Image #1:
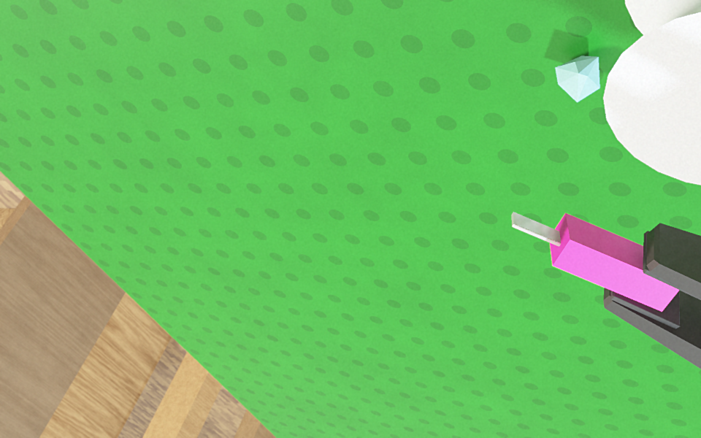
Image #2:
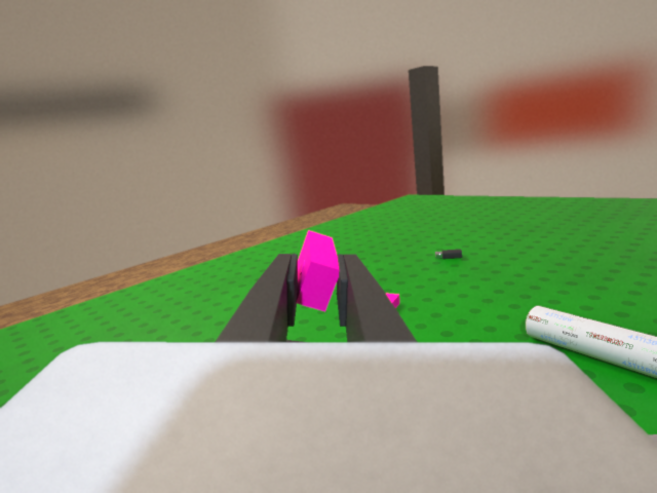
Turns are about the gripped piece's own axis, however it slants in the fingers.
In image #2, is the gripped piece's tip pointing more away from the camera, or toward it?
Away
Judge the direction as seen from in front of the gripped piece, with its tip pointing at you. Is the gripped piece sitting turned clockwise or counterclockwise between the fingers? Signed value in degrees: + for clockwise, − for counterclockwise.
-18.4
